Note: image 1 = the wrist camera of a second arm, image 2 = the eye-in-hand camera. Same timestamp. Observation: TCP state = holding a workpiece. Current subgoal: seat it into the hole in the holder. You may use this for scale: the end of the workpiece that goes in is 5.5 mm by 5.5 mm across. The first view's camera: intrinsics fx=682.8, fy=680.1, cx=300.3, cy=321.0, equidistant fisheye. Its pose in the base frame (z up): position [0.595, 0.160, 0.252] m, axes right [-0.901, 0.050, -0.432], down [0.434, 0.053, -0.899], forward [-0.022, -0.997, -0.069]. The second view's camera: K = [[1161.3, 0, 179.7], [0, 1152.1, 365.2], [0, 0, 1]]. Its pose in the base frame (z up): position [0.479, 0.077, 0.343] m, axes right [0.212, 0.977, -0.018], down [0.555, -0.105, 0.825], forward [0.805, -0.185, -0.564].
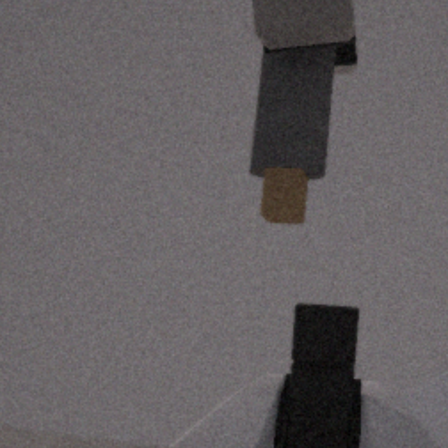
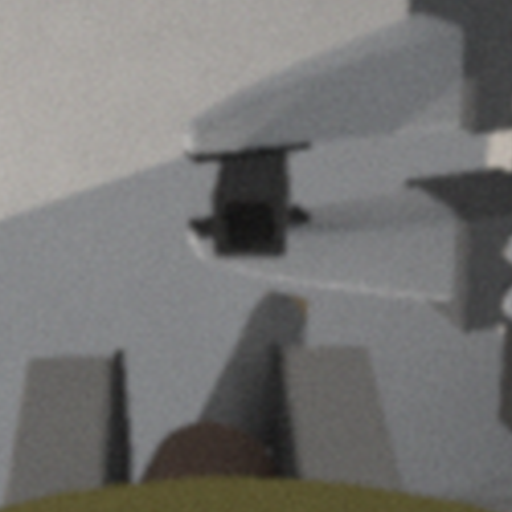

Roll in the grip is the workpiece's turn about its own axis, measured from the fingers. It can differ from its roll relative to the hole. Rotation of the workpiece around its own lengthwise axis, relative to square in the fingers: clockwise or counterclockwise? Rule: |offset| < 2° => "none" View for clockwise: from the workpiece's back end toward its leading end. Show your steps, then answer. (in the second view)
Across its leading end, its midline runs from (261, 309) to (307, 317)
Square in the fingers, that would run from (261, 312) to (307, 314)
So it's rolled about 8° clockwise
Answer: Clockwise
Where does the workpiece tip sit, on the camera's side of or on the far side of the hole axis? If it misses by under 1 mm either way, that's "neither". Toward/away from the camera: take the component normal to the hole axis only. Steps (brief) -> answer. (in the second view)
The second view: leading end at (284, 313), hole at (248, 224)
The first view: leading end at (282, 219), hole at (327, 306)
Let g be the gap along the axis, d the offset away from the second view's camera, and s the offset to the right in the second view
s ≈ 5.5 mm
In the second view it looks 9.7 mm out along the axis: 0.34 g + 0.94 d - 0.05 s = 9.7
In the first view it looks 11.7 mm out along the axis: 1.0 g + 0.01 d - 0.04 s = 11.7
Solving: g = 11.9 mm, d = 6.3 mm
Answer: Far side
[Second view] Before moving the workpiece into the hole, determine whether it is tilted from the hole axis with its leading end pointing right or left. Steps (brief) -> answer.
Leading end at (284, 313)
30 mm back along its center line: (232, 435)
If it were straight, that would be at (276, 439)
The difference has a component of 43.8 px left
At about 10.5 px/mm, that's 43.8 / 10.5 = 4.2 mm
Its back end leans asin(4.2 / 30) = 8° that way, so its leading end points right
Answer: Right
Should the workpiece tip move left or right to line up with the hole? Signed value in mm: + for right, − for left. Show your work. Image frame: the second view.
Leading end at (284, 313), hole at (248, 224)
Gap along the axis ≈ 11.9 mm
Pushed straight in, it lands at (287, 276)
Its miss has a component of 43.9 px right
Scale that way ≈ 7.94 px/mm
Offset = 43.9 / 7.94 = 5.5 mm
Answer: -5.5
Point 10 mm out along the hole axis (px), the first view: (332, 238)
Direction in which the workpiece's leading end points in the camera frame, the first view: [-0.09, 0.99, -0.08]
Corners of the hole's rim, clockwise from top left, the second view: (222, 201), (273, 200), (274, 247), (225, 248)
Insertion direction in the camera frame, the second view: [0.11, -0.44, 0.89]
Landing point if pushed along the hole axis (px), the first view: (276, 303)
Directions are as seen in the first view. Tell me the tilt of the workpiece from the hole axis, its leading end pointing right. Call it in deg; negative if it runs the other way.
-1
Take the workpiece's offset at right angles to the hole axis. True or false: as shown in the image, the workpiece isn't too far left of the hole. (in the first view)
False
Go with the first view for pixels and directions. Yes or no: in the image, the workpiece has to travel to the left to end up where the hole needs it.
No
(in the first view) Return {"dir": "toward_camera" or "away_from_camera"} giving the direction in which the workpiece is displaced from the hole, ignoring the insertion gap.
{"dir": "toward_camera"}
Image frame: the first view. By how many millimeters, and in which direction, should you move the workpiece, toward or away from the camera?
4.2 mm away from the camera
